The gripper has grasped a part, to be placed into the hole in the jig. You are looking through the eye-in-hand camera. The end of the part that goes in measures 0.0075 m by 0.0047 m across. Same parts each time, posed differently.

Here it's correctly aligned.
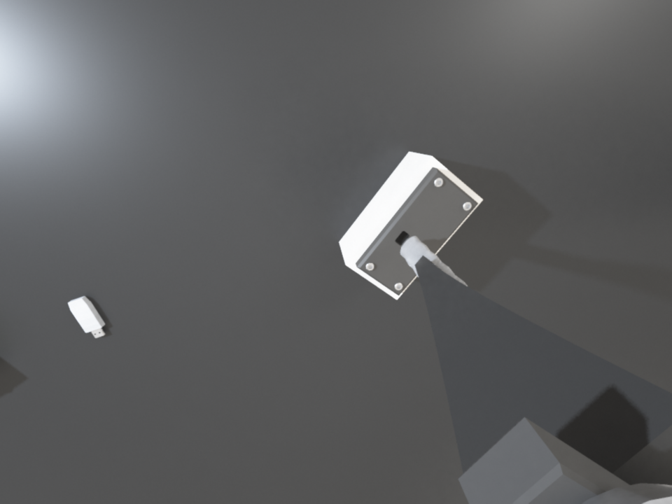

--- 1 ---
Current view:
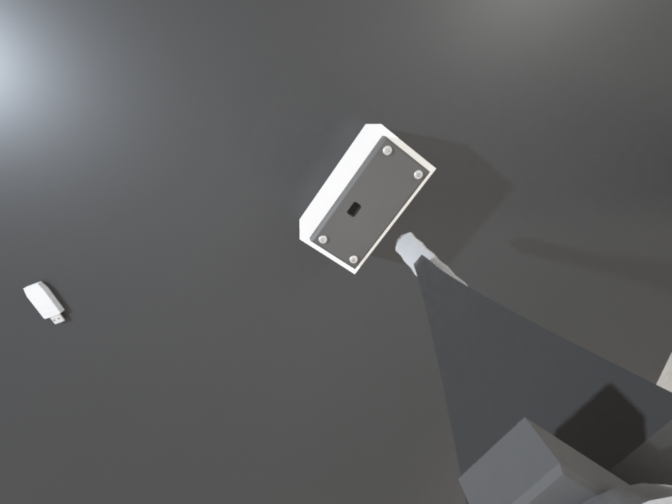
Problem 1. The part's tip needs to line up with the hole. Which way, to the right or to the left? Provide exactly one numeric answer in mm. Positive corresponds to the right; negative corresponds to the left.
-24.5

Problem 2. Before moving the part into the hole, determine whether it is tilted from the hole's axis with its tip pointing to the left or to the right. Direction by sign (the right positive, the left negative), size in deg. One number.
-2

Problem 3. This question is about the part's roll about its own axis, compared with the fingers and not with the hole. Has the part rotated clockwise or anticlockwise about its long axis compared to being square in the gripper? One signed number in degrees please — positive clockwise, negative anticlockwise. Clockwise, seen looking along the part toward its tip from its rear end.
0

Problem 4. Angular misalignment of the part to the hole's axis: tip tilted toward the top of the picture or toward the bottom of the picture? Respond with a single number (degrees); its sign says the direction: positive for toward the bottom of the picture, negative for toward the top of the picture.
-1

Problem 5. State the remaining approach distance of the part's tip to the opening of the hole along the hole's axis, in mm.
13.5 mm

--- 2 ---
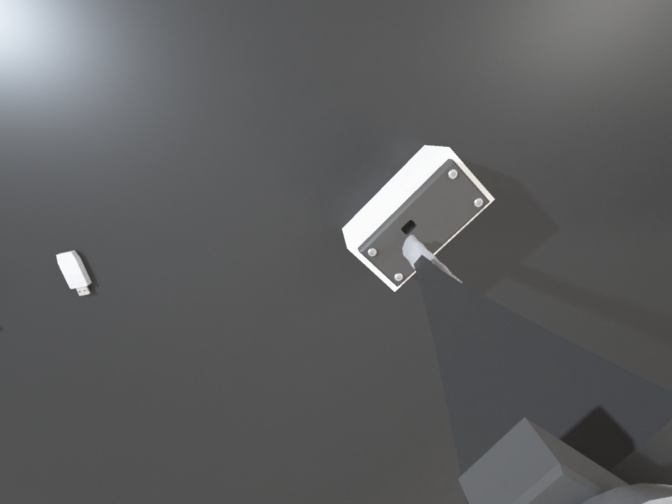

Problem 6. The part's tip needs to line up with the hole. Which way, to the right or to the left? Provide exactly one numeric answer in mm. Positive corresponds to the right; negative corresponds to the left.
2.3

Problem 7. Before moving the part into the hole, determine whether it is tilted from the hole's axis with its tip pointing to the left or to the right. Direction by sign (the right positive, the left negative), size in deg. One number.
-2

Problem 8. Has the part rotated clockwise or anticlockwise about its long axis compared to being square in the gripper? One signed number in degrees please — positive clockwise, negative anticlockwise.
-23

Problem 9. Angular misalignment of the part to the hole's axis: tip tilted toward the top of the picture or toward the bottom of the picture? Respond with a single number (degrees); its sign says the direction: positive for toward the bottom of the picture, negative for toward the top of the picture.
-1

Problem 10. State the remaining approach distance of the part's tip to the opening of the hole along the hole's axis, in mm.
5.3 mm

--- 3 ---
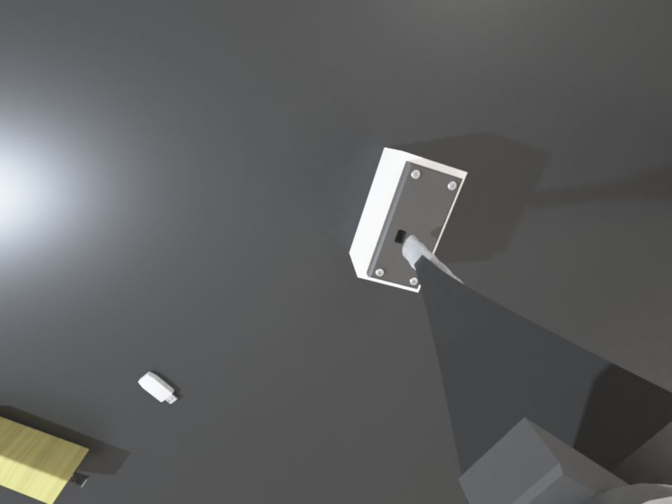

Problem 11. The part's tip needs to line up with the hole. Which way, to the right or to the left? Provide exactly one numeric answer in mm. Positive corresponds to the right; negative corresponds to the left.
-0.1

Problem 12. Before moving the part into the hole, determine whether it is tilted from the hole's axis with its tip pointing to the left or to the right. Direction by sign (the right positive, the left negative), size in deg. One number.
0

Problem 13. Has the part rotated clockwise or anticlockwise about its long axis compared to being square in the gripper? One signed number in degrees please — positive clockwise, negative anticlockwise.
-20

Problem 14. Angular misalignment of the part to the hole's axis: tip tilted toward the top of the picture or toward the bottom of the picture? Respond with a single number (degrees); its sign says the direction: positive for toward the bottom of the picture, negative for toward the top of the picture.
0

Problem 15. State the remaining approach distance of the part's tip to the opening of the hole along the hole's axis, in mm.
11.9 mm

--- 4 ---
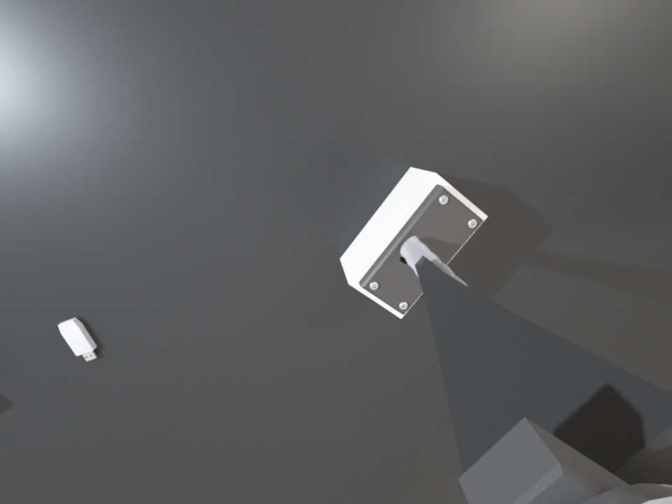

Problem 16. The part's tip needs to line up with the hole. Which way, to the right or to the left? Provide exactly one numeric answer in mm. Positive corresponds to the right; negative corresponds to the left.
1.1

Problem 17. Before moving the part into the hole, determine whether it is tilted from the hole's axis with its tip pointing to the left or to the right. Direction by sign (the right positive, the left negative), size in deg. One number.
1

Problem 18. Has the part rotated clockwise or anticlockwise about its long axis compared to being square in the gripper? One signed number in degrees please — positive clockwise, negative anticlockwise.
0

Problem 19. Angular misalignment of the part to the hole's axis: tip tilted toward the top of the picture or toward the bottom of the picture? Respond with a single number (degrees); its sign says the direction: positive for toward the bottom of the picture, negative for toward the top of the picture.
-1

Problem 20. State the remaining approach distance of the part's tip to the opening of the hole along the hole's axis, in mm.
0.2 mm

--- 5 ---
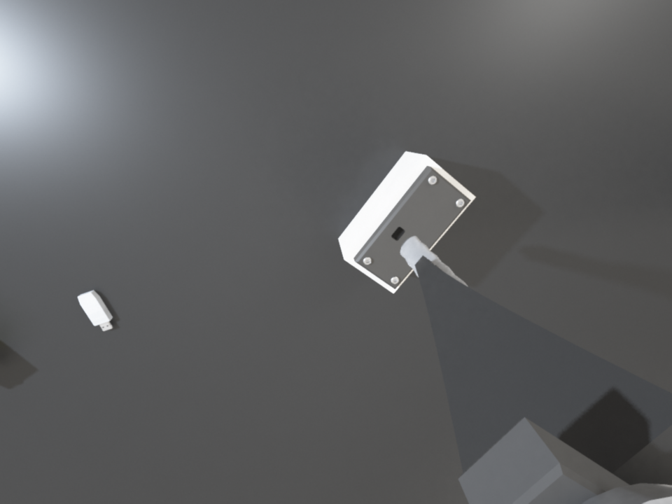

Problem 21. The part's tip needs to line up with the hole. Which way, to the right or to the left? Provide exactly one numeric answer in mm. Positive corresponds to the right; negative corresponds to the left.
-0.1

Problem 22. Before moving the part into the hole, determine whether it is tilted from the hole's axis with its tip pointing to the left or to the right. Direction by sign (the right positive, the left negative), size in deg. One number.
0

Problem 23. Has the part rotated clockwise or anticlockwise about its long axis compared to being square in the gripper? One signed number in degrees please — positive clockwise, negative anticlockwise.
0

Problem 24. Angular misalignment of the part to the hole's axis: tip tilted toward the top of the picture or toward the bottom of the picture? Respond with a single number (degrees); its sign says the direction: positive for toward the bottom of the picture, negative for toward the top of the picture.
0

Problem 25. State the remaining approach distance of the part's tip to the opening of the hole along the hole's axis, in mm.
17.9 mm

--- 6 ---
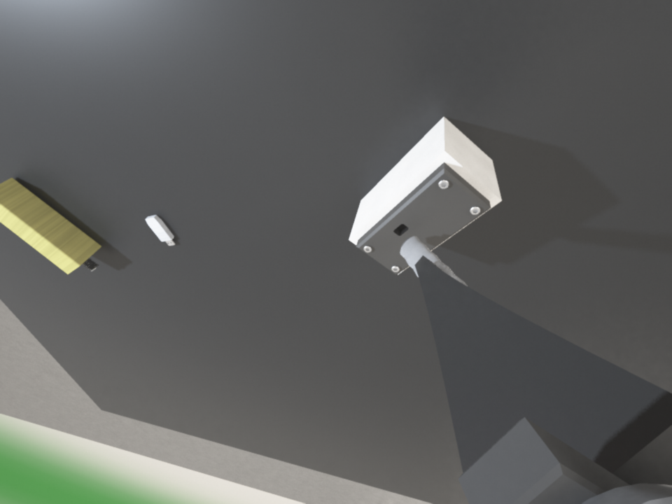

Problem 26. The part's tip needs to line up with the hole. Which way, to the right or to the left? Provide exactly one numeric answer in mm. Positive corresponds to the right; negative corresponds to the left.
-3.7

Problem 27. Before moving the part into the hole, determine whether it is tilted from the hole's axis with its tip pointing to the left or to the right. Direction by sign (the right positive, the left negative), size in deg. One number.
-17

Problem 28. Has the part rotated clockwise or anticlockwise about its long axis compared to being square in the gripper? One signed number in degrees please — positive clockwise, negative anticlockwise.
1

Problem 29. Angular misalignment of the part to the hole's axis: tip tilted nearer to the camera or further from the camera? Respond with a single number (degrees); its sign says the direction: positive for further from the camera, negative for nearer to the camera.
23

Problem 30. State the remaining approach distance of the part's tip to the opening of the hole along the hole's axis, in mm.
7.6 mm

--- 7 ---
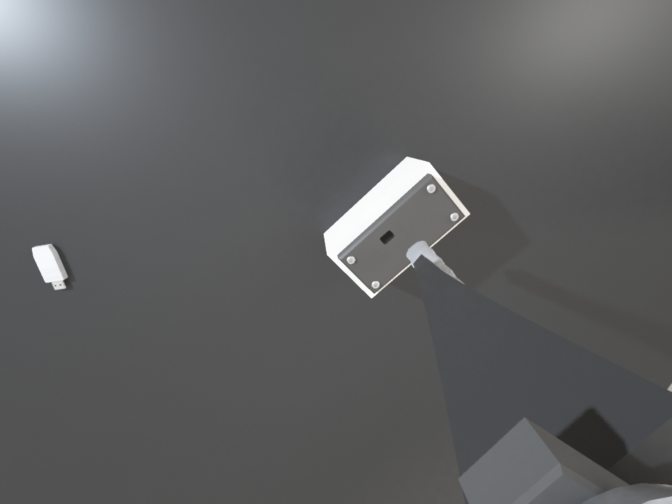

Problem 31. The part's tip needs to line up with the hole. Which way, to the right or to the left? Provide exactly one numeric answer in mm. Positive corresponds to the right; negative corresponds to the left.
-13.1

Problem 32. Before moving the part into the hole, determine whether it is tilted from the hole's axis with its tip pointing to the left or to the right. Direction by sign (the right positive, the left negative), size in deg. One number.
5

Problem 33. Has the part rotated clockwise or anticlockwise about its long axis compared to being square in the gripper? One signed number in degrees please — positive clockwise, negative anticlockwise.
11

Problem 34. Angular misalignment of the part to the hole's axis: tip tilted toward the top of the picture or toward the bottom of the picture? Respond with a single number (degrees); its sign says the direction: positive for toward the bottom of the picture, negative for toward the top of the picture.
2

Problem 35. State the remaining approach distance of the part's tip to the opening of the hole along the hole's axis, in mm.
10.9 mm
